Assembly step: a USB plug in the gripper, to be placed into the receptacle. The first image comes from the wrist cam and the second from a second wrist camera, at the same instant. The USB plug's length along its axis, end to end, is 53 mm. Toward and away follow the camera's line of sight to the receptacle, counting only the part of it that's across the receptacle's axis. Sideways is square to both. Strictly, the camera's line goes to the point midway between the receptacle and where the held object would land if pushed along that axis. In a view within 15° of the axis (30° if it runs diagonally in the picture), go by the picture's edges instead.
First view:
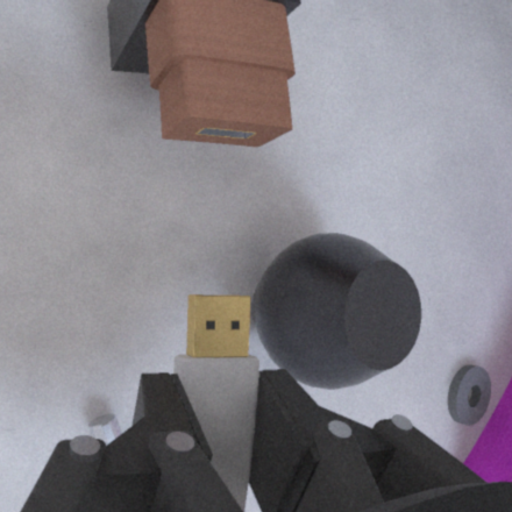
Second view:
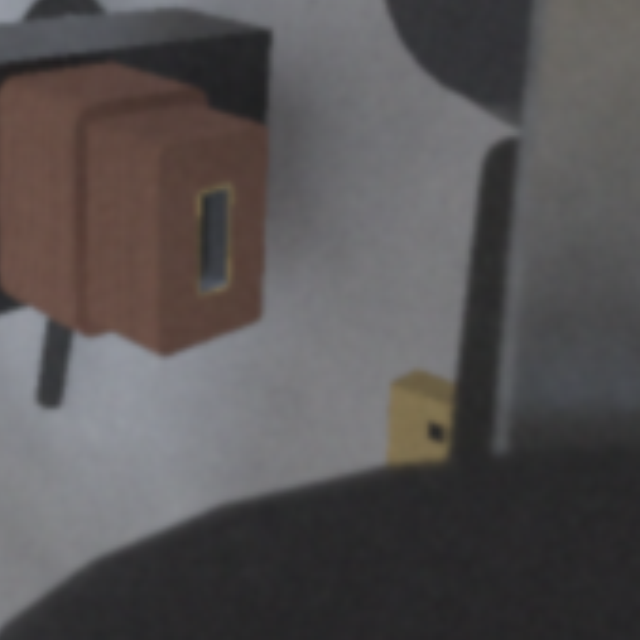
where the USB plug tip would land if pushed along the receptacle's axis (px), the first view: (213, 117)
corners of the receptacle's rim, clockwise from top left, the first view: (196, 133), (204, 127), (255, 133), (246, 138)
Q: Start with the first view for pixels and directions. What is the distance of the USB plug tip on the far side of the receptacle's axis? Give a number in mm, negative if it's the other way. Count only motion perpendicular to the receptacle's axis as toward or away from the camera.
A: -12
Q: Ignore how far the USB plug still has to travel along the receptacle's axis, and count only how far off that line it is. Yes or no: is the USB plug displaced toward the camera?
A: Yes
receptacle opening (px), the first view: (226, 133)
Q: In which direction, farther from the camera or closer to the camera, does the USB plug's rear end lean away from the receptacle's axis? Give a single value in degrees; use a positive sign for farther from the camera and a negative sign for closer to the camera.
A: 0
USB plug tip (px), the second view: (399, 428)
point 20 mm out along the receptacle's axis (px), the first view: (230, 222)
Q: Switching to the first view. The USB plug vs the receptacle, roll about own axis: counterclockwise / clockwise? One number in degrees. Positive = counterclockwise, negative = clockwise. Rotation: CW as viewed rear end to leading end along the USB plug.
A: 1
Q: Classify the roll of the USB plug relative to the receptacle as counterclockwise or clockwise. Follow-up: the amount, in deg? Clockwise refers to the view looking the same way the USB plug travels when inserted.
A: counterclockwise, 1°
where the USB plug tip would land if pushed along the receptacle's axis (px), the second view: (151, 318)
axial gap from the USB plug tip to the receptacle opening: 36 mm
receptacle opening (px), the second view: (213, 240)
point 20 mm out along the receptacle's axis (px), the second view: (342, 289)
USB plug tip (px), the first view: (219, 295)
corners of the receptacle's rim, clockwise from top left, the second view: (199, 194), (229, 186), (227, 284), (198, 294)
